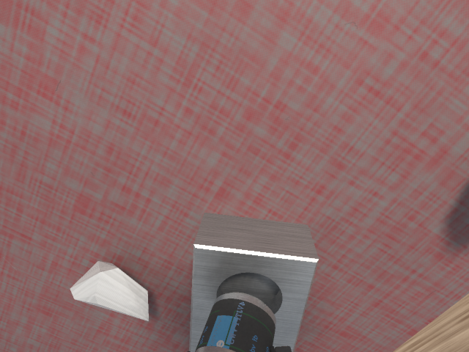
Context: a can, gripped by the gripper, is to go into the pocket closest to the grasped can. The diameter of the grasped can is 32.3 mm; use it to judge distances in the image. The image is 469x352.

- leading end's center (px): (245, 311)
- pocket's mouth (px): (249, 298)
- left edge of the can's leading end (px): (219, 303)
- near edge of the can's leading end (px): (244, 293)
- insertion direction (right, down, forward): [0.06, -0.39, 0.92]
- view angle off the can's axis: 59°
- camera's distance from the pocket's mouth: 15.3 cm
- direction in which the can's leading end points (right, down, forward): [0.28, -0.50, 0.82]
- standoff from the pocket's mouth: 4 mm
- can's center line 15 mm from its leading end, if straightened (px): (244, 339)
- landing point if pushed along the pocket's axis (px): (245, 304)

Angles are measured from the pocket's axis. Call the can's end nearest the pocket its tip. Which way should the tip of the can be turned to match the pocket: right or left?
Left

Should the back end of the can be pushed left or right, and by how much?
Right, 13°

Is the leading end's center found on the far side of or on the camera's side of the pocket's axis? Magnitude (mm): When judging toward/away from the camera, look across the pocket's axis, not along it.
far side, 5 mm

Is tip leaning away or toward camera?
toward

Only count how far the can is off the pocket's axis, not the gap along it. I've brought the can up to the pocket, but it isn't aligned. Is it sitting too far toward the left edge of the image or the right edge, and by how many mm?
The left edge, 2 mm
